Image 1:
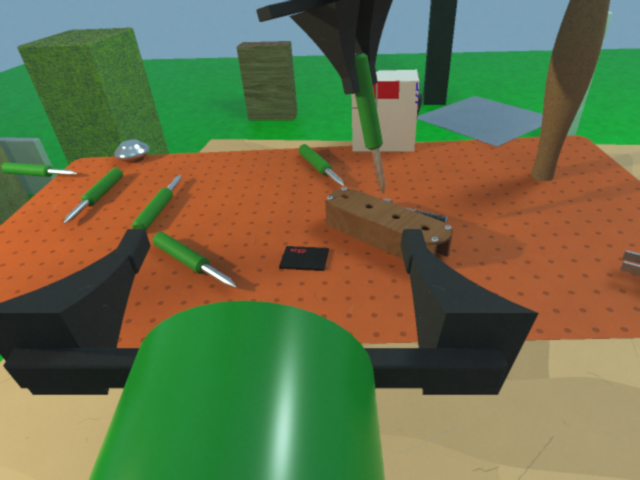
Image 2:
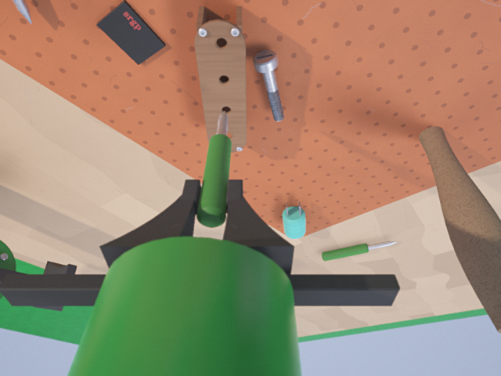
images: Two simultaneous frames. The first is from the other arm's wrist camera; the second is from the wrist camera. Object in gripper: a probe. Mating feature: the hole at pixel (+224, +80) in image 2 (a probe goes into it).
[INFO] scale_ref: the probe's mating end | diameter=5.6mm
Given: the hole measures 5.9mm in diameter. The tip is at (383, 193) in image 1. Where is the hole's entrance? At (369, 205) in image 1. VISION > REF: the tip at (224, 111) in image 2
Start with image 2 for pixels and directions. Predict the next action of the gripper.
Swing the probe's back end 2.1° right and 13.3° farther from the camera, pivoting on its tip. Shift the probe 1.1 mm left and 12.0 mm closer to the camera. Then guide it straight in.
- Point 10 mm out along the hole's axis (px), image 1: (369, 193)
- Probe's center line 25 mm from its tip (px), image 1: (377, 160)
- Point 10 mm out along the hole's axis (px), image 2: (223, 91)
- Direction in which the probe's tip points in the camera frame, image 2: [0.00, -0.64, 0.77]
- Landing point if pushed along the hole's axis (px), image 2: (225, 96)
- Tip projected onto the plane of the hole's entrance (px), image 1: (383, 211)

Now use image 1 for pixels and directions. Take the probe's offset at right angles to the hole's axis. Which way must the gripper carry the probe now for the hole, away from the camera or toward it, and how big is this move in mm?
Away from the camera, 7.1 mm.
